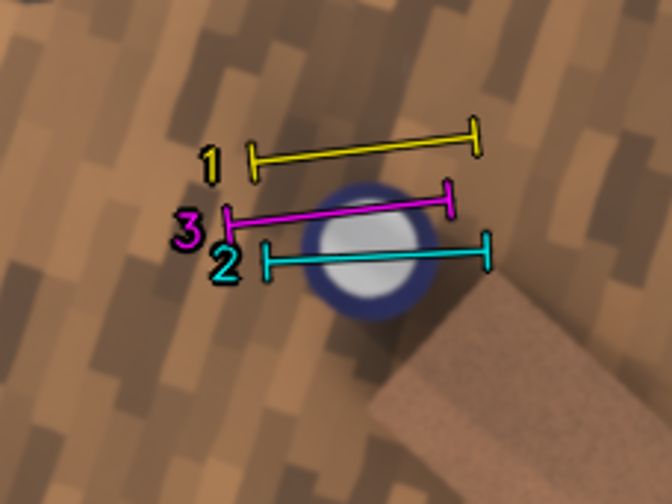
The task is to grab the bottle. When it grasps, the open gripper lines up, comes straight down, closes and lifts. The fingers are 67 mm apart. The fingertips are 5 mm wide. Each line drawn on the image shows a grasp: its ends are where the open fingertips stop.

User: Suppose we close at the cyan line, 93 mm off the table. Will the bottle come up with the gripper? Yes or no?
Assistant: Yes
